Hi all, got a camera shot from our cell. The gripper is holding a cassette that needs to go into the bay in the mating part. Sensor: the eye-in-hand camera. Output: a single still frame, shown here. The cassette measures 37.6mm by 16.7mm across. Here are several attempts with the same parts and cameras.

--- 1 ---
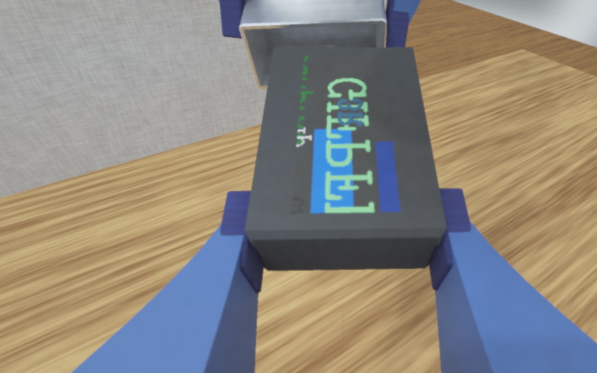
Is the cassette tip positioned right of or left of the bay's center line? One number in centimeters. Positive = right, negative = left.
+0.82

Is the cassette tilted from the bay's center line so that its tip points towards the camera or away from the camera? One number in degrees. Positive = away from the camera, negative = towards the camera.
0

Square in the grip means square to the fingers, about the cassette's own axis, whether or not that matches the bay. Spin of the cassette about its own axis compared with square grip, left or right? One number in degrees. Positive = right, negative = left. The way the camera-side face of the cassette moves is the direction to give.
0

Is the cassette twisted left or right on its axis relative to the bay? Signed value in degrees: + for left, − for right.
-2

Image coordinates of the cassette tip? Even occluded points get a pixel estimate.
(343, 73)

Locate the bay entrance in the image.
(316, 57)

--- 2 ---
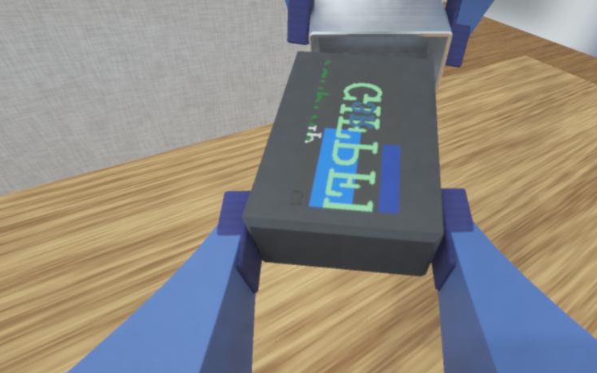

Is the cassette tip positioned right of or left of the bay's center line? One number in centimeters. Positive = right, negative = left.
-0.46

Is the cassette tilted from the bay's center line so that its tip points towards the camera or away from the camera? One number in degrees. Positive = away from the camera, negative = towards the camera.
+4

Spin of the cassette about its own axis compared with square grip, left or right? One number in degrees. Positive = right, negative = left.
0

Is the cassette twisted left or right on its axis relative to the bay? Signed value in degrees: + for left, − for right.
0

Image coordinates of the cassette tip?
(364, 80)

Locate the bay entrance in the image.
(378, 66)

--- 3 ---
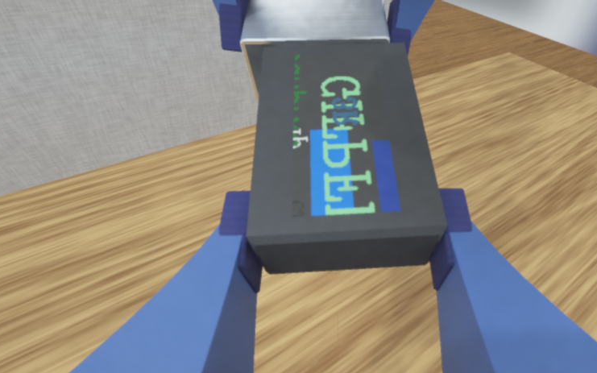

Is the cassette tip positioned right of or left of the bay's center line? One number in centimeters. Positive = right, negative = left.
+0.50

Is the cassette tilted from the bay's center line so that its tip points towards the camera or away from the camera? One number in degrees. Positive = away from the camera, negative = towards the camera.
-1

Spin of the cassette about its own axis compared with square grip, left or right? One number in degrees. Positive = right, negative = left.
0

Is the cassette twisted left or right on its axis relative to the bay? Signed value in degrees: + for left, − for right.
0

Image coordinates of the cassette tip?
(335, 70)

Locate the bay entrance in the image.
(318, 72)
